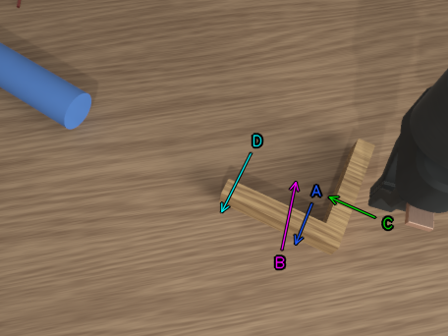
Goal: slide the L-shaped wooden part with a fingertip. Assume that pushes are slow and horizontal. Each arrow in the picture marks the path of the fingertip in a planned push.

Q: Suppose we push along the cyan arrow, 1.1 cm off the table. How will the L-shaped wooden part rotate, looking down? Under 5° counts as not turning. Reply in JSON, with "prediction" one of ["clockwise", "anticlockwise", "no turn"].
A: {"prediction": "anticlockwise"}
